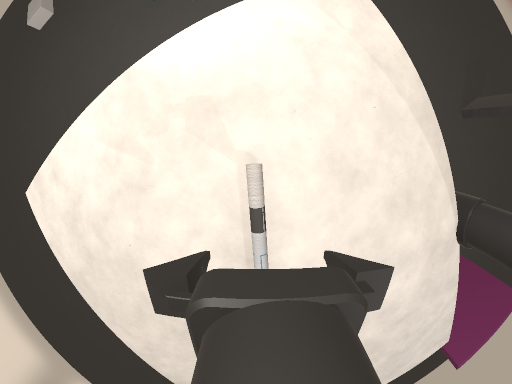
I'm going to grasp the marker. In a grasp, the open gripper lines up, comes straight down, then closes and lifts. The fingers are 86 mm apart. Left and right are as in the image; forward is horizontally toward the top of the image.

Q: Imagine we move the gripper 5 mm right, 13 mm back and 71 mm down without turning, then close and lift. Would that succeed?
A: Yes
